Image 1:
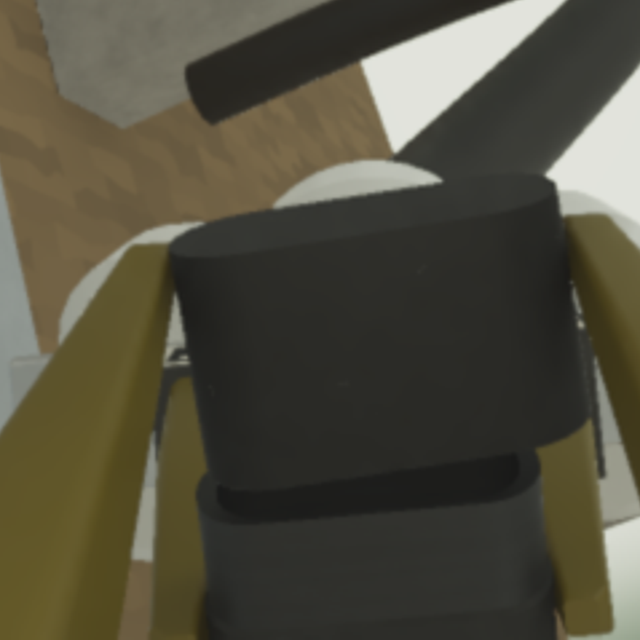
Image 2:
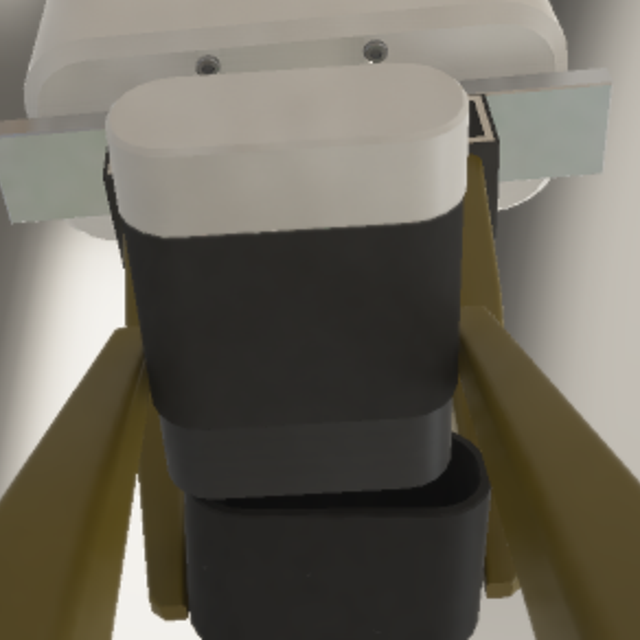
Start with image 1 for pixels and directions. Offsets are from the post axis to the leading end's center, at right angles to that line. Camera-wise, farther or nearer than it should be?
Nearer

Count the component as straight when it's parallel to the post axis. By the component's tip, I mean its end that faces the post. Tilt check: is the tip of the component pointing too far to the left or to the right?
right

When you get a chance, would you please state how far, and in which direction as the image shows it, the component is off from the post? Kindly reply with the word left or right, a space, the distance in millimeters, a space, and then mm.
right 3.7 mm

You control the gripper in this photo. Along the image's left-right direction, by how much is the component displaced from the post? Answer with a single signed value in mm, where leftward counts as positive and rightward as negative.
-3.7 mm

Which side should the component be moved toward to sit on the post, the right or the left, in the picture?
left

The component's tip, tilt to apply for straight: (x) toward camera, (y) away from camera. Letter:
y

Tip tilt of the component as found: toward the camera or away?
As found, the tip is tilted 9.0° toward the camera.
